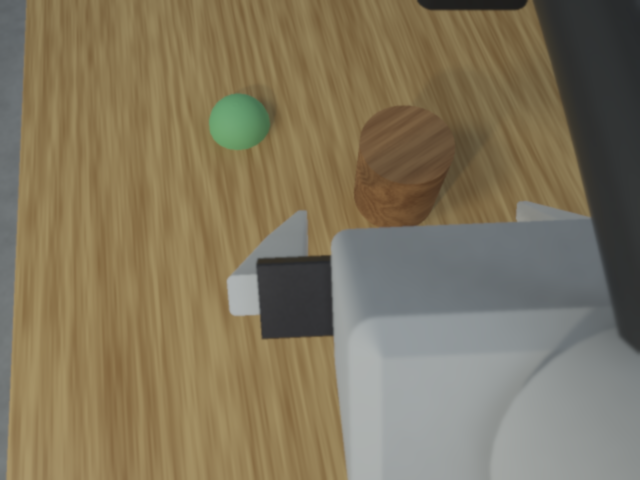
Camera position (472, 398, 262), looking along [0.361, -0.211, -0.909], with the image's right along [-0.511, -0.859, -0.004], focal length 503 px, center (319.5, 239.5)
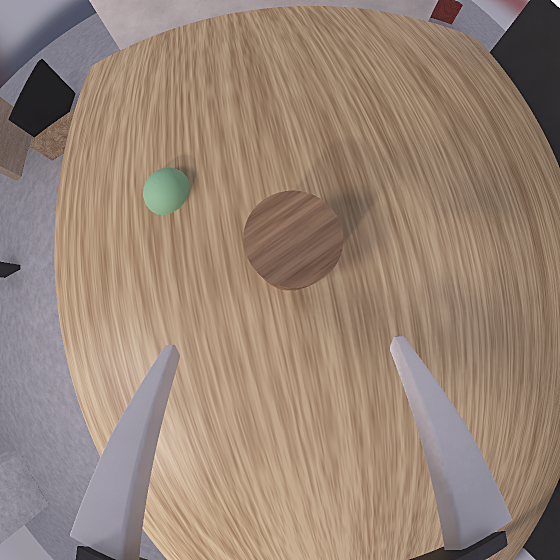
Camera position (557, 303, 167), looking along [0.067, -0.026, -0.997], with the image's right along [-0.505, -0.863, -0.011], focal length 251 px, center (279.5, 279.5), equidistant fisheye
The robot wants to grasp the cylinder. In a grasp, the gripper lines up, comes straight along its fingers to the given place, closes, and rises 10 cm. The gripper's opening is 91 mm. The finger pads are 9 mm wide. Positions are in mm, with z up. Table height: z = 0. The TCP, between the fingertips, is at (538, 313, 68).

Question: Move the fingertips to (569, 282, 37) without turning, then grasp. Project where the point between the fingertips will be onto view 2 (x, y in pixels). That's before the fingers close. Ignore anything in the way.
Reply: (305, 257)

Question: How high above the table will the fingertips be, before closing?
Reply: 37 mm

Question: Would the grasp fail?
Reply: No

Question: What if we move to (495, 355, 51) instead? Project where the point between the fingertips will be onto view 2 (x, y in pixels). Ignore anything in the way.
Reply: (256, 447)

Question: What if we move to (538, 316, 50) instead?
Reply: (277, 344)

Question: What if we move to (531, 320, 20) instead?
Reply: (278, 348)
